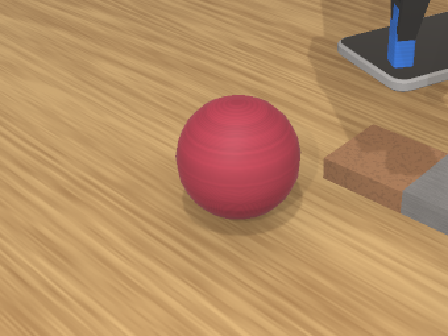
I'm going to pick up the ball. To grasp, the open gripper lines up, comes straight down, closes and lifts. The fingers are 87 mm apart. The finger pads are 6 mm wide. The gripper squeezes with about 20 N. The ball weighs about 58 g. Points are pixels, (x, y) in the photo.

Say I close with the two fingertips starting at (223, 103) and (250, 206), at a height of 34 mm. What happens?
It's held firmly, and lifts cleanly.
